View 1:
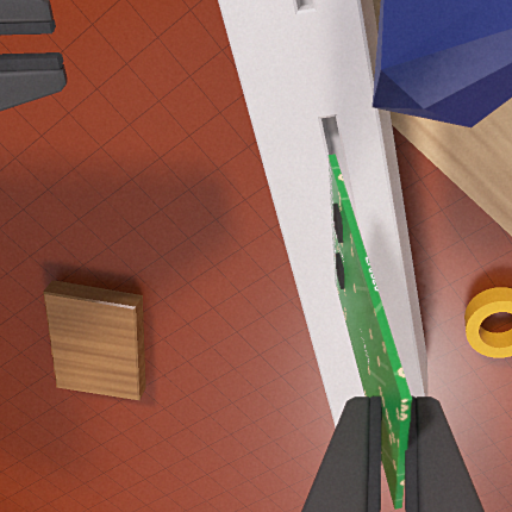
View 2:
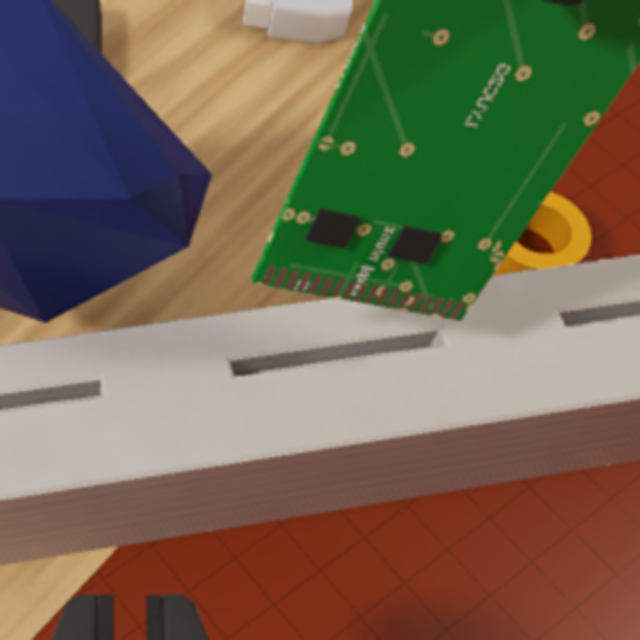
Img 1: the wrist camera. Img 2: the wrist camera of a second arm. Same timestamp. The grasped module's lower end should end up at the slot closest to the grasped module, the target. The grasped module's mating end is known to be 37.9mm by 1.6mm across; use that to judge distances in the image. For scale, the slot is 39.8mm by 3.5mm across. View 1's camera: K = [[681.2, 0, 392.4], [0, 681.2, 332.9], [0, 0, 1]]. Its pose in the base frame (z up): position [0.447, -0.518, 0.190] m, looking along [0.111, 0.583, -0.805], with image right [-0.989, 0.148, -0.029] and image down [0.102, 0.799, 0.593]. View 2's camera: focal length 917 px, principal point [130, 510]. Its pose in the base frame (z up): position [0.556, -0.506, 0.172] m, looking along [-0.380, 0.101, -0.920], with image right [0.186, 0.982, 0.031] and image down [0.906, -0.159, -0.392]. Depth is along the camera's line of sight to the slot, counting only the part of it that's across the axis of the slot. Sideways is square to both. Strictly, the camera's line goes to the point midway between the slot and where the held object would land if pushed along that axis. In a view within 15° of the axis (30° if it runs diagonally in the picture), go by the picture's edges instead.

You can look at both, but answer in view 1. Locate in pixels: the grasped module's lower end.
[334, 222]
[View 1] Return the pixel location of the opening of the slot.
[344, 196]
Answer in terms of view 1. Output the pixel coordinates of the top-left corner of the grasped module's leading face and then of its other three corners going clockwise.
[327, 154], [335, 153], [340, 279], [334, 280]
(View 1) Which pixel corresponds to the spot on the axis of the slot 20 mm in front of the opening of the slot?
[336, 233]
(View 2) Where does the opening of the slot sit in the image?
[339, 351]
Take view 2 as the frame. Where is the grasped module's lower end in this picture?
[358, 300]
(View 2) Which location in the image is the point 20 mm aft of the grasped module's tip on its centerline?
[418, 194]
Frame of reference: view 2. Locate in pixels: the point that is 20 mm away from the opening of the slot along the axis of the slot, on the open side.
[369, 283]
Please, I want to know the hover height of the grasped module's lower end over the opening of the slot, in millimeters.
16.3 mm
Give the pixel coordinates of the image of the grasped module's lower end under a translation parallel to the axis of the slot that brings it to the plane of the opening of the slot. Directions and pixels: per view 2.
[335, 354]
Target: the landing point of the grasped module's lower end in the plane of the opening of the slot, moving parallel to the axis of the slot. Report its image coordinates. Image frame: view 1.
[341, 192]
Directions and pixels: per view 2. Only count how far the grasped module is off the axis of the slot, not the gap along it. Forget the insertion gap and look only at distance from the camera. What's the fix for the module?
Move it away from the camera.
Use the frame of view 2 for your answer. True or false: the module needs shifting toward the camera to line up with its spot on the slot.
False
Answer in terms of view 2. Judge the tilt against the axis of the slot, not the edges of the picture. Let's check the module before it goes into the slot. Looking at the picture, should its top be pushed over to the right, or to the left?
Left
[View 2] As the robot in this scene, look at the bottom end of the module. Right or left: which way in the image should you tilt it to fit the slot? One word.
right
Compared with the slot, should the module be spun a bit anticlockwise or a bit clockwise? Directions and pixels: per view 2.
anticlockwise
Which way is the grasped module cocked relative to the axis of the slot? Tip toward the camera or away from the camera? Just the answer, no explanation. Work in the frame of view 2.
Toward
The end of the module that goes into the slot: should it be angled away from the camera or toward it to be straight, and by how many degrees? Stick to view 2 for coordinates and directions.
Away from the camera, 20°
